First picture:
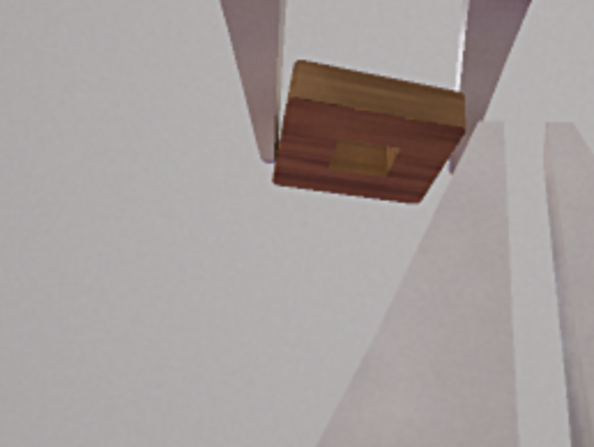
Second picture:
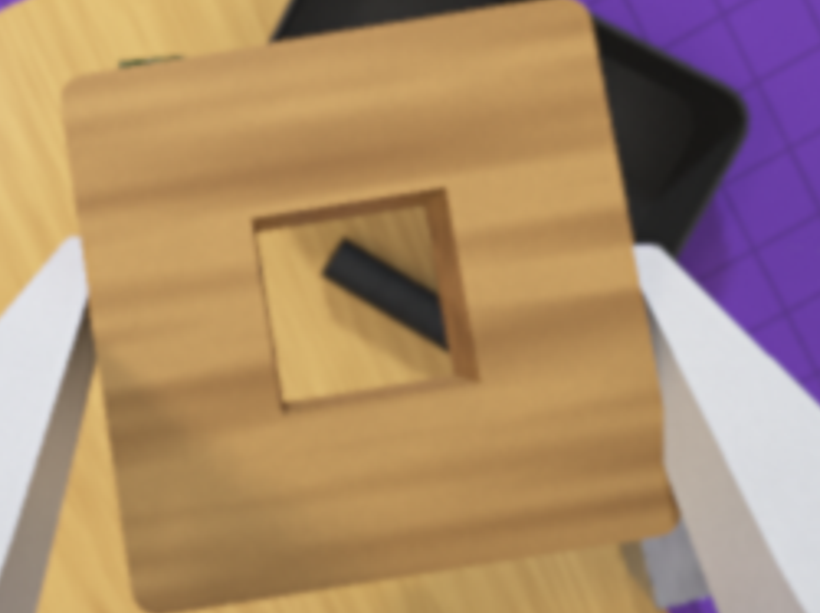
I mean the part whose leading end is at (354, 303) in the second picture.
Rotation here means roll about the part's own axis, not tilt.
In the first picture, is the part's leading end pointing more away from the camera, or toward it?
Toward
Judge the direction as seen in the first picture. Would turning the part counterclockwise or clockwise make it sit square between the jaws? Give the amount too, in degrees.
Counterclockwise, 10°
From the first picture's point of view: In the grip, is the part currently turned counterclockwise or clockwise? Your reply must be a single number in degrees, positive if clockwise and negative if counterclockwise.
10
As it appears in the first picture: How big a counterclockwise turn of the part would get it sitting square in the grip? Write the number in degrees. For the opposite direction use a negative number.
10
